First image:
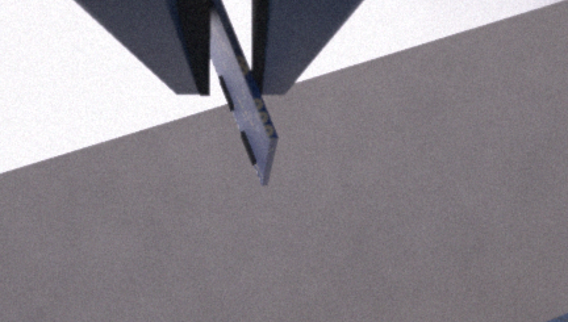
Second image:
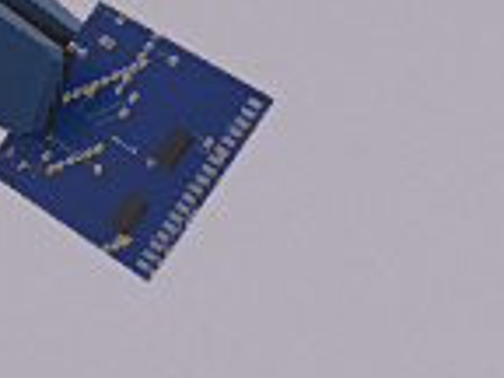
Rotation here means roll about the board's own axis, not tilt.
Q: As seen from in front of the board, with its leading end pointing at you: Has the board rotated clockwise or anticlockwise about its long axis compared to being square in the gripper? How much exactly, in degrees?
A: Clockwise, 22 degrees

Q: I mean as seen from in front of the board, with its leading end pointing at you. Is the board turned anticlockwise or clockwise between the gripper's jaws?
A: Clockwise

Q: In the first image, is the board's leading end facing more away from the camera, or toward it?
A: Away

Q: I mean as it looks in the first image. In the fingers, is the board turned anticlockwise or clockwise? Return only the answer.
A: Anticlockwise

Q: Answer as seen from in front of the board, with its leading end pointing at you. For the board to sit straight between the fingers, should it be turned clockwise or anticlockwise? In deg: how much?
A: Anticlockwise, 22 degrees
